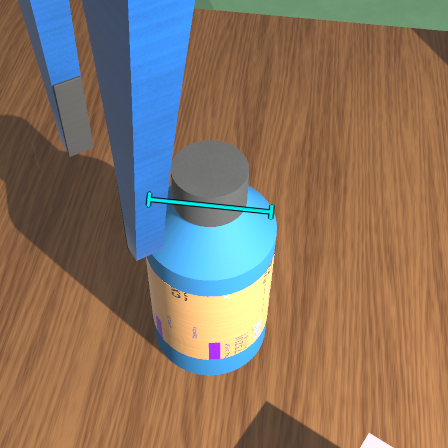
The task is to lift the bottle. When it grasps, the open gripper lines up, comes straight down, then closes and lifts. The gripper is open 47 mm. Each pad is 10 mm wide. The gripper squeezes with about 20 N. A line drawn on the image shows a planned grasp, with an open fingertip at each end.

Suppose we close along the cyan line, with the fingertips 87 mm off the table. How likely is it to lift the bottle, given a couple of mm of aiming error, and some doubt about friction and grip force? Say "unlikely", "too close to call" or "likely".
likely
